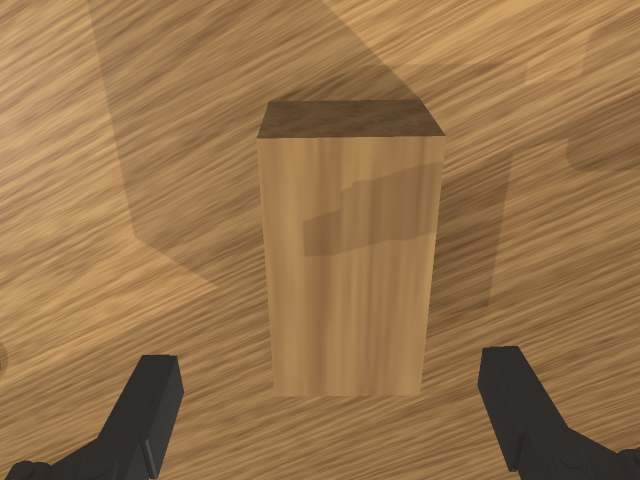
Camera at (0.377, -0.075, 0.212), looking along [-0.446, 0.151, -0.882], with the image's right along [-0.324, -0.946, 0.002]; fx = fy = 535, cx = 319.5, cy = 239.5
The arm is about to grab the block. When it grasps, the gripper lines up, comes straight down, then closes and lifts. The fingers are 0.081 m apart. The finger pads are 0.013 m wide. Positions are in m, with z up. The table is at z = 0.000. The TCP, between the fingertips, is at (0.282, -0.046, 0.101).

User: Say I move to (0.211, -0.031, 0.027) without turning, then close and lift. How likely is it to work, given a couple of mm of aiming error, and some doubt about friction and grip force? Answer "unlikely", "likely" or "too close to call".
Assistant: unlikely

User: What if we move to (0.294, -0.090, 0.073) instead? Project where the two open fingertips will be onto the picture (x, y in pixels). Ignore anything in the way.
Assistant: (319, 240) and (594, 233)

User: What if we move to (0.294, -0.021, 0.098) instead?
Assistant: (81, 356) and (377, 348)

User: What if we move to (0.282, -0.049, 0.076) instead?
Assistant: (208, 315) and (467, 308)

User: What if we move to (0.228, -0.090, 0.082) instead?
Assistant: (382, 417) and (624, 411)

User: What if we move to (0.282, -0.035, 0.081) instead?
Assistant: (163, 337) and (426, 330)

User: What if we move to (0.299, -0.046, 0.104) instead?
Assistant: (149, 332) and (469, 324)
